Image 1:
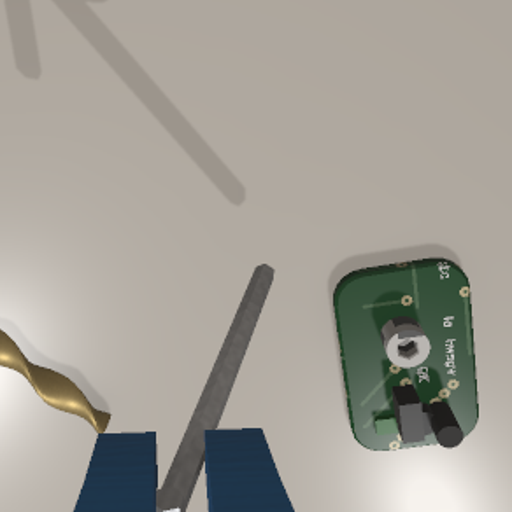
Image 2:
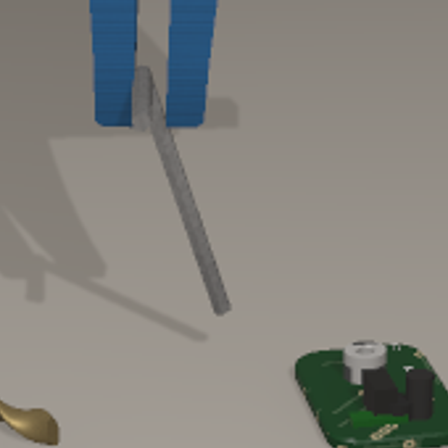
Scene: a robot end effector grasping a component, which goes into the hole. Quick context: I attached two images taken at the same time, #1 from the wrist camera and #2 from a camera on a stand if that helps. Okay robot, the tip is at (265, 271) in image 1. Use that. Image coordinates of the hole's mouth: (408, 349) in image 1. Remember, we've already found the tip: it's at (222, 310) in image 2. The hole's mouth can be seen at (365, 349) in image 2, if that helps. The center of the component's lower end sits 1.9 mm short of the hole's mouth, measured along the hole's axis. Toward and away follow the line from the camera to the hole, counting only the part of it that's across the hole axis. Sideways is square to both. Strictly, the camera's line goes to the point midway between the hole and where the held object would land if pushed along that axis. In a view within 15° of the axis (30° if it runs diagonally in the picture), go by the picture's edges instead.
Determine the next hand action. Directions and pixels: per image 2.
Tilt the component's tail end 15 deg to the right and 9 deg away from the viewer, pivoting on its tip. Roll it 9 deg anticlockwise, as seen from its tail end. Shift the component 25.8 mm to the right and 15.0 mm toward the viewer. Then push it straight in.
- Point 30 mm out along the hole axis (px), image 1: (461, 459)
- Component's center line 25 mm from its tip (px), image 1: (227, 364)
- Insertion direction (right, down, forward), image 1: [0.04, -0.34, 0.94]
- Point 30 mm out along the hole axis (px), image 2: (368, 192)
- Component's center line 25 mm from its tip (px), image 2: (184, 199)
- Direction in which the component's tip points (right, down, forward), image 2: [0.38, 0.76, 0.53]
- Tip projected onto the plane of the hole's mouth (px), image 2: (223, 319)
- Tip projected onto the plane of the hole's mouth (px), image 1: (264, 267)

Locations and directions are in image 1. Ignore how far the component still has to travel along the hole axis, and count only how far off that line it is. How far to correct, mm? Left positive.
-18.8 mm

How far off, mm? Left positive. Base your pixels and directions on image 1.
18.8 mm
